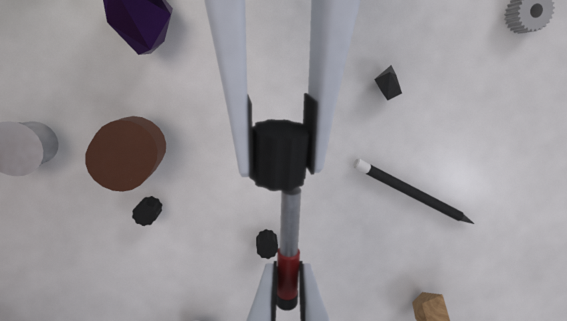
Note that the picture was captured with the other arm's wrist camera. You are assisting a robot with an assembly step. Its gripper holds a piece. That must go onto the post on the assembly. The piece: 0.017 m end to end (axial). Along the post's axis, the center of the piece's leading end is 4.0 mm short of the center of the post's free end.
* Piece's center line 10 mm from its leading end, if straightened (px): (278, 149)
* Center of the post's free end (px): (291, 190)
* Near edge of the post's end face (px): (291, 195)
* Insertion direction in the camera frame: [-0.03, 0.91, 0.41]
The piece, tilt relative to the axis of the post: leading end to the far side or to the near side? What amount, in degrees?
0 degrees
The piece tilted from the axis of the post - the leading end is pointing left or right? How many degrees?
2 degrees left
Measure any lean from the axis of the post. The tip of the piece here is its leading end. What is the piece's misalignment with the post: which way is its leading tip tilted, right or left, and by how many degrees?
Left, 2 degrees
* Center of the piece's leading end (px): (278, 177)
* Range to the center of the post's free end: 11.1 cm
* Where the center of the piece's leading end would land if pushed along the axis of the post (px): (277, 188)
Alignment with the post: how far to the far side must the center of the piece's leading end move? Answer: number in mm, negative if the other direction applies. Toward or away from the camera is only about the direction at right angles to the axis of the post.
-1
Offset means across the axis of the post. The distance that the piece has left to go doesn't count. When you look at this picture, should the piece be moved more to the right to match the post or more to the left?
right
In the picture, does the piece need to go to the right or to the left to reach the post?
It needs to go to the right.
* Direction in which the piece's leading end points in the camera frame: [-0.07, 0.91, 0.40]
